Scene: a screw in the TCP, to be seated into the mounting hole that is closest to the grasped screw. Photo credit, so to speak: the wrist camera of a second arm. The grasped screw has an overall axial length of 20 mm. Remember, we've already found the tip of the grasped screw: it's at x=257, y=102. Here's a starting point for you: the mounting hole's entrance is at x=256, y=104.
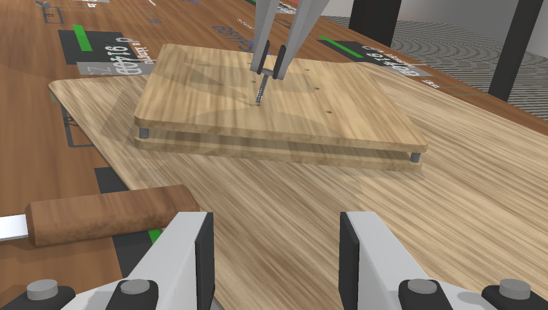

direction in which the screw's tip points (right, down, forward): [-0.31, 0.88, 0.35]
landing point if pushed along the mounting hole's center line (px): x=257, y=107

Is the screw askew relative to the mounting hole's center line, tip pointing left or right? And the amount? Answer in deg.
10° left

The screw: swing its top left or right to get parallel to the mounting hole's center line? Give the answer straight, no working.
left

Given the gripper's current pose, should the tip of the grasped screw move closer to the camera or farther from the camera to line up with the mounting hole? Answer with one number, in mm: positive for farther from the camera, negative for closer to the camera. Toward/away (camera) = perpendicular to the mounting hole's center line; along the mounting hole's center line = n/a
3.9

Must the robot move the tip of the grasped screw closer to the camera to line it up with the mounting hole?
no

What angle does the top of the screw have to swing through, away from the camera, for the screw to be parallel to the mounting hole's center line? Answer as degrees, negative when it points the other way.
-4
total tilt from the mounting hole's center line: 11°
